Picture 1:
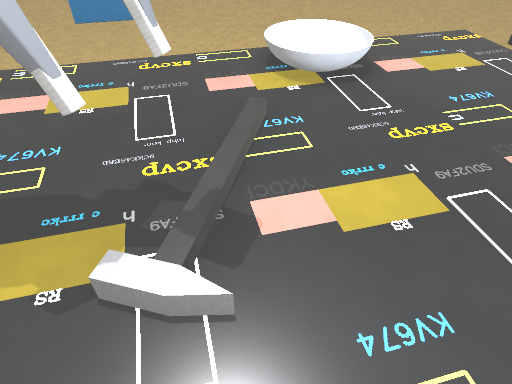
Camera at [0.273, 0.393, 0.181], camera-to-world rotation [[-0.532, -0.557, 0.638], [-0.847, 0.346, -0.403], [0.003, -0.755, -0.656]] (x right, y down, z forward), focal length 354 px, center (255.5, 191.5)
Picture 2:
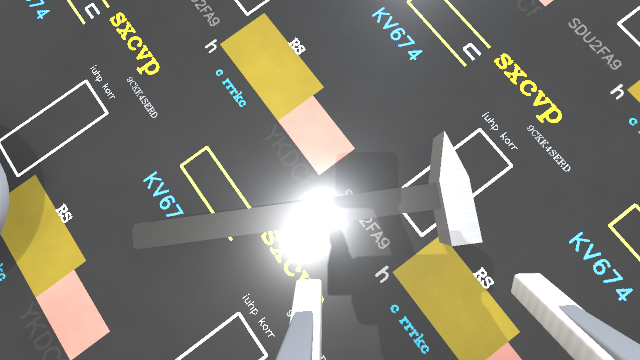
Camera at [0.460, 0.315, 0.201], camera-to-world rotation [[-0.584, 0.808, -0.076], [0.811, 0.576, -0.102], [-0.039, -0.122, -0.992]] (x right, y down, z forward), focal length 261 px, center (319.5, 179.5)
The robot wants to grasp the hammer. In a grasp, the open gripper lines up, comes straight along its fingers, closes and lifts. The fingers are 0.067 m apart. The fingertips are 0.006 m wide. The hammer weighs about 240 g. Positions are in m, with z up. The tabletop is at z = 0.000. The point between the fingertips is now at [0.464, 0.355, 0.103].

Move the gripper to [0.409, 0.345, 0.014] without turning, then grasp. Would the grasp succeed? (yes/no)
no

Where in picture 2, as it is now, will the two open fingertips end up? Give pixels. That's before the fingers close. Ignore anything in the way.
[359, 180] and [453, 176]

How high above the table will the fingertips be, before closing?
0.014 m

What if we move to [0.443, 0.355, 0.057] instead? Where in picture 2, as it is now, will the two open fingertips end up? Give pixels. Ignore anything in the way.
[346, 231] and [472, 227]

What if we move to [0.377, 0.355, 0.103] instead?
[452, 99] and [632, 90]
